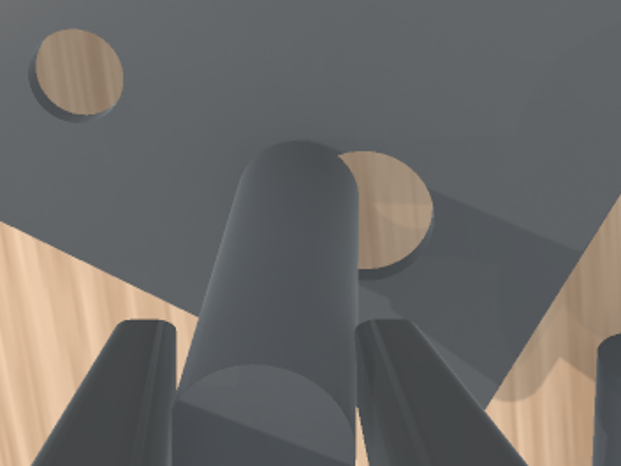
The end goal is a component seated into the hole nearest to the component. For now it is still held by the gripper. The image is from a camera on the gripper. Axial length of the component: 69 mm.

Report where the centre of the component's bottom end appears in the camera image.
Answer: (297, 198)
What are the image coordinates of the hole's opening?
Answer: (363, 216)
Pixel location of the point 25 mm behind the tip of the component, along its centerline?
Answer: (287, 265)
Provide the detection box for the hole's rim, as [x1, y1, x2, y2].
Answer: [294, 151, 433, 280]
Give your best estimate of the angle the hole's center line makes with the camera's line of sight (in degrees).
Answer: 22
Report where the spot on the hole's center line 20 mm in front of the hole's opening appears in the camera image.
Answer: (363, 270)
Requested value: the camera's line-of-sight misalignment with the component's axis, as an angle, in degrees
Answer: 22
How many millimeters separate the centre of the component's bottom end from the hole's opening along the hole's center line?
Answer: 1.3 mm
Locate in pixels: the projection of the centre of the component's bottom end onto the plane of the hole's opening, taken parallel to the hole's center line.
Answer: (298, 195)
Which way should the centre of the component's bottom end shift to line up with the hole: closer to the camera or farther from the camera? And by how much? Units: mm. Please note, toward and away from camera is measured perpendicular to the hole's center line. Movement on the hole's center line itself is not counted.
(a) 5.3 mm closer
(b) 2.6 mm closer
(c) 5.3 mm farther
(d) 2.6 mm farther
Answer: d
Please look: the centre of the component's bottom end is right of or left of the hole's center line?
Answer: left
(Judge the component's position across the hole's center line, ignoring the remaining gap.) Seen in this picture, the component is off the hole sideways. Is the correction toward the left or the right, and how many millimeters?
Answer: Toward the right, 10.6 mm
